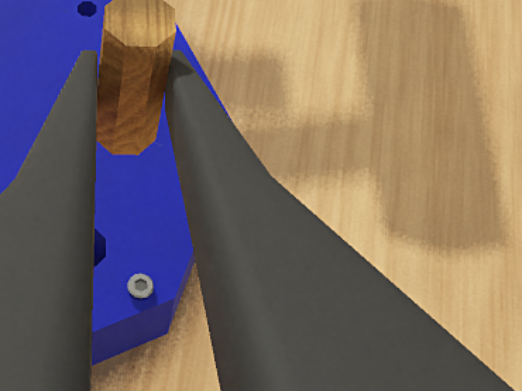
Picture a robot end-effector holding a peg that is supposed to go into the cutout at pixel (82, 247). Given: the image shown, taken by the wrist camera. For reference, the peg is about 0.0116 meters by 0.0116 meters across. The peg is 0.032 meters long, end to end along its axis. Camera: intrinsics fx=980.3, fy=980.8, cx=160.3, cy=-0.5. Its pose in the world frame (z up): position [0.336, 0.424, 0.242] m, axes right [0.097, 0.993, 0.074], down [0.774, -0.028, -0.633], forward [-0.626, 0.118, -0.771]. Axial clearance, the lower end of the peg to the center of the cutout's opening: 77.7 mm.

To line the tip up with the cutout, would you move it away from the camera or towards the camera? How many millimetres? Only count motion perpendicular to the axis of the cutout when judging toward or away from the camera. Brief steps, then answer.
Tip at (124, 128), cutout at (82, 247)
Gap along the axis ≈ 77.7 mm
Pushed straight in, it lands at (110, 294)
Its miss has a component of 45.4 px towards the camera
Scale that way ≈ 3.75 px/mm
Offset = 45.4 / 3.75 = 12.1 mm
Final answer: Away, 12.1 mm

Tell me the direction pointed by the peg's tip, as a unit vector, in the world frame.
[0.03, -0.04, -1.00]

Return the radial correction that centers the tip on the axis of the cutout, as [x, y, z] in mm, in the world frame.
[-12.8, -6.2, 0.0]

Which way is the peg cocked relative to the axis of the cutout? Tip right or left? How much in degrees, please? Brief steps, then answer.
Tip at (124, 128)
30 mm back along its center line: (139, 26)
If it were straight, that would be at (132, 31)
The difference has a component of 6.0 px right
At about 6.07 px/mm, that's 6.0 / 6.07 = 1.0 mm
Its rear end leans asin(1.0 / 30) = 2° that way, so its tip points left
Final answer: Left, 2 degrees

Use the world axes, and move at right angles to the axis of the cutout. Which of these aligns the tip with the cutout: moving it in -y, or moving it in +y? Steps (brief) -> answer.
Move right ≈ -7.6 mm, along [0.11, 0.99, 0.00]
Move away from the camera ≈ 12.1 mm, along [-0.99, 0.11, 0.00]
y: -7.6 × 0.99 + 12.1 × 0.11 = -6.2 mm
Final answer: -y

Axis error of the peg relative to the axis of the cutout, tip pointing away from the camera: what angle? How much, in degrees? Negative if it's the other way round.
-2

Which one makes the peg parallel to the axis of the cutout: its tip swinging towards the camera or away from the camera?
Away
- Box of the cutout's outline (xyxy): [59, 226, 106, 269]
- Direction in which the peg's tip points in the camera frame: [-0.11, 0.66, 0.75]
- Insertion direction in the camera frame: [-0.07, 0.63, 0.77]
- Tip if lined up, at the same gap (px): (87, 73)
